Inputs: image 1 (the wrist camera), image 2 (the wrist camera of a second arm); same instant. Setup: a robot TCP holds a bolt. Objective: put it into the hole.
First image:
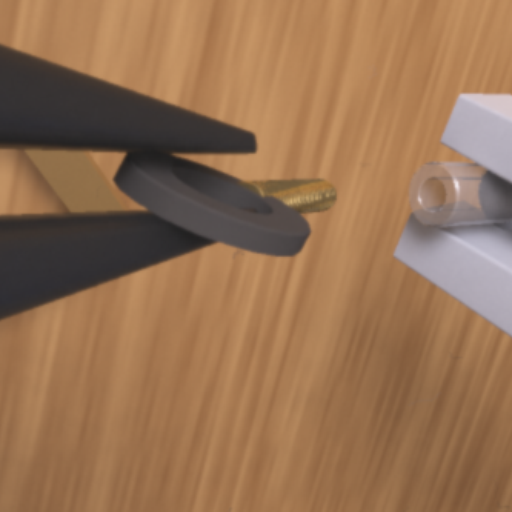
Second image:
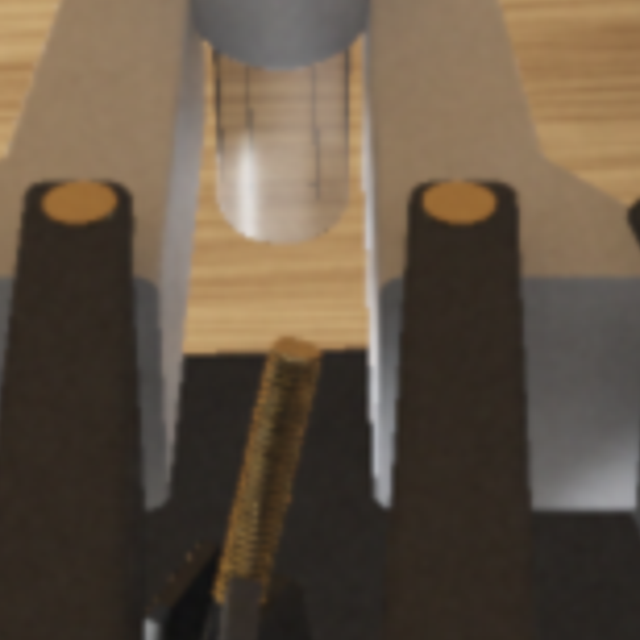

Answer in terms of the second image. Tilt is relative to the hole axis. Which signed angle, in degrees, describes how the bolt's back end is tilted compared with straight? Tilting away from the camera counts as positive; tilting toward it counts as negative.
-25°
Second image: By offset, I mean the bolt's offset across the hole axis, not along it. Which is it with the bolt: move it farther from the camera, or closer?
Move it closer to the camera, 2.3 mm.
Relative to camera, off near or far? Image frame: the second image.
Far
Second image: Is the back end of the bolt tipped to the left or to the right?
left
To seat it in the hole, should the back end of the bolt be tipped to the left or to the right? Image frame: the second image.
right
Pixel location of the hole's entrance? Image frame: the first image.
(432, 194)
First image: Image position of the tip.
(321, 195)
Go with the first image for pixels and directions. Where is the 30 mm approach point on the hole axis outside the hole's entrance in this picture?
(286, 197)
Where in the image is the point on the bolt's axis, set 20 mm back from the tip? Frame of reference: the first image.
(265, 199)
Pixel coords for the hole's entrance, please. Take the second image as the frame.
(283, 199)
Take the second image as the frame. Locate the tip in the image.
(297, 347)
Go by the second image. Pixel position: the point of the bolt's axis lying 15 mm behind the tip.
(263, 491)
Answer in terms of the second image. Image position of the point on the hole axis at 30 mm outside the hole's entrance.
(287, 426)
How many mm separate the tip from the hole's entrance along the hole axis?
21.5 mm
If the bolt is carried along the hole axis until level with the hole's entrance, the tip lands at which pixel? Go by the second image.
(295, 180)
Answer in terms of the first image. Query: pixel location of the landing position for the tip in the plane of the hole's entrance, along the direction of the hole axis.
(420, 193)
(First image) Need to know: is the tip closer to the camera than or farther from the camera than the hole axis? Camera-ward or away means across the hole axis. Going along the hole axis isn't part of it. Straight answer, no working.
Farther
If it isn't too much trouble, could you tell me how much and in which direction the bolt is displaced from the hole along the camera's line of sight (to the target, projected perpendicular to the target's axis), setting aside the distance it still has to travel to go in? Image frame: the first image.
2.5 mm away from the camera
